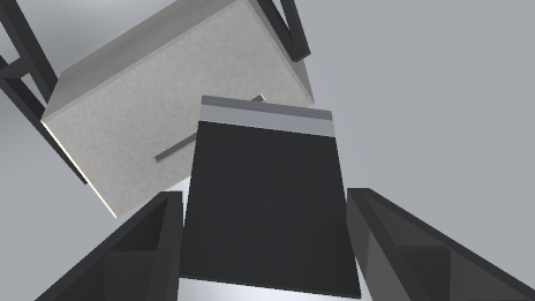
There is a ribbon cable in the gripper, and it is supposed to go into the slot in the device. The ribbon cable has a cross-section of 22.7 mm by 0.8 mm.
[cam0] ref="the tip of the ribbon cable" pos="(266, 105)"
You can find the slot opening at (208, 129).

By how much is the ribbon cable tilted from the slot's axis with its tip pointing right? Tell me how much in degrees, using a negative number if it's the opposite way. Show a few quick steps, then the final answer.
Tip at (266, 105)
50 mm back along its center line: (269, 269)
If it were straight, that would be at (287, 257)
The difference has a component of 18.5 px left
At about 7.99 px/mm, that's 18.5 / 7.99 = 2.3 mm
Its back end leans asin(2.3 / 50) = 3° that way, so its tip points right
Answer: +3
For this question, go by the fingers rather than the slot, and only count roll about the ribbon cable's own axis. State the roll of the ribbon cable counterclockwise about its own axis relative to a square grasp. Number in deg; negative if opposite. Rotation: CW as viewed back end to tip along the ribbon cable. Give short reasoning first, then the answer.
Across its tip, its midline runs from (202, 97) to (330, 112)
Square in the fingers, that would run from (202, 104) to (330, 105)
So it's rolled about 8° clockwise
Answer: -8
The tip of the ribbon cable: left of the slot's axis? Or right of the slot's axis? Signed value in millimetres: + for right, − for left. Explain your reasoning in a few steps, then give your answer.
Tip at (266, 105), slot at (208, 129)
Gap along the axis ≈ 5.8 mm
Pushed straight in, it lands at (264, 92)
Its miss has a component of 58.3 px right
Scale that way ≈ 5.51 px/mm
Offset = 58.3 / 5.51 = 10.6 mm
Answer: +10.6
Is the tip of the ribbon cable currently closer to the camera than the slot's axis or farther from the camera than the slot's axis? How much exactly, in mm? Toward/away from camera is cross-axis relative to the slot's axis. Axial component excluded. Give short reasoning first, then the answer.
Tip at (266, 105), slot at (208, 129)
Gap along the axis ≈ 5.8 mm
Pushed straight in, it lands at (264, 92)
Its miss has a component of 33.5 px closer to the camera
Scale that way ≈ 5.08 px/mm
Offset = 33.5 / 5.08 = 6.6 mm
Answer: 6.6 mm closer
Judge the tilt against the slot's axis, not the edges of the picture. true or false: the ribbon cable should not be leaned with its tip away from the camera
false
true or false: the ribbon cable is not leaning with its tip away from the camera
true
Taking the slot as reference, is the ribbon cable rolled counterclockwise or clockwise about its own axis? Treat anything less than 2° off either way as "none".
clockwise
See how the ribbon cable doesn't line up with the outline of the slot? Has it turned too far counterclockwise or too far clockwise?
clockwise
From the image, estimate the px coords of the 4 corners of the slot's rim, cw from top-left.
(154, 157), (260, 95), (264, 100), (157, 162)
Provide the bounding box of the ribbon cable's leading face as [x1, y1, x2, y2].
[202, 94, 330, 115]
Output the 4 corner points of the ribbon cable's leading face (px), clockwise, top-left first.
(203, 94), (330, 110), (329, 115), (202, 99)
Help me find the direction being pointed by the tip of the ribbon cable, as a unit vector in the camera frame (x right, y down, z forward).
[0.03, -0.40, 0.92]
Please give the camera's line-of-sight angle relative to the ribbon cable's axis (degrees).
24
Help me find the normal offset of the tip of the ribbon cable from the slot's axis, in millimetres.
12.5
